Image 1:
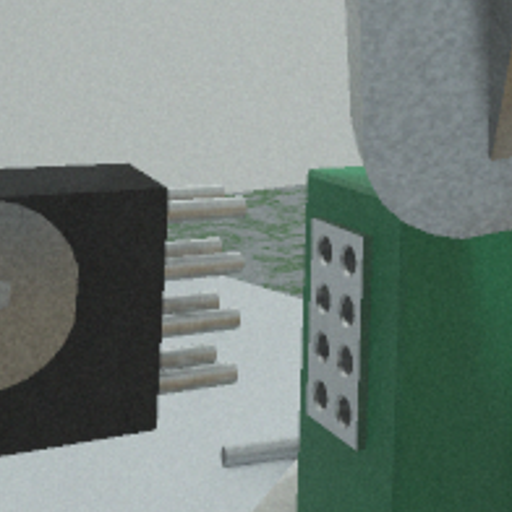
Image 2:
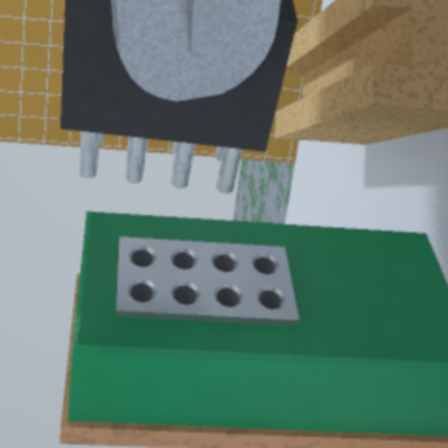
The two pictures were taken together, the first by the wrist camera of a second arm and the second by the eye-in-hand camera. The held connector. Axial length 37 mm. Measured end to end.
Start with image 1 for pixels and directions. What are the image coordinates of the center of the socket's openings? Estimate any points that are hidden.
(333, 329)
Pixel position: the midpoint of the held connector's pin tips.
(227, 282)
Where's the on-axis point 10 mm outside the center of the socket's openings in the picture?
(276, 337)
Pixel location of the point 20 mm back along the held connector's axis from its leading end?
(89, 296)
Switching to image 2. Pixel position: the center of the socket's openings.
(205, 276)
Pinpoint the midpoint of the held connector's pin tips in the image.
(157, 164)
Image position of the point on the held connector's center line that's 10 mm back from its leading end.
(163, 121)
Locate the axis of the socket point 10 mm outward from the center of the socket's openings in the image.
(213, 240)
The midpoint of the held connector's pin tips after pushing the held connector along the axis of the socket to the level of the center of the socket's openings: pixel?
(146, 246)
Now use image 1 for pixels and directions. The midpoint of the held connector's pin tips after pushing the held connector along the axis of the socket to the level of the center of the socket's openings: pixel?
(355, 268)
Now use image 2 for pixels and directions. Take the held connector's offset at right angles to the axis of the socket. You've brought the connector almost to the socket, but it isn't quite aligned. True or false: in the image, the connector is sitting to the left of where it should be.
True
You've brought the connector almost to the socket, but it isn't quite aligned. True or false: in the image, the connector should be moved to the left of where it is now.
False
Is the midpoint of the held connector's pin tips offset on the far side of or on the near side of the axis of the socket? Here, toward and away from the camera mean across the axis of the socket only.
far side
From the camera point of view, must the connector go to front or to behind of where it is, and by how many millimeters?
To front, 5 mm
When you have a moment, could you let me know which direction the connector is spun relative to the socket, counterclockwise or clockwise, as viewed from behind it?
Clockwise
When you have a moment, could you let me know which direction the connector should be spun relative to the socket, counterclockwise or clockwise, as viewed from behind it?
Counterclockwise
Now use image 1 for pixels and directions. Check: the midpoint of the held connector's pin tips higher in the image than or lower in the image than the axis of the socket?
higher
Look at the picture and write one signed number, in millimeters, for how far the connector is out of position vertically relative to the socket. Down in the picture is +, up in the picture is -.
-9 mm
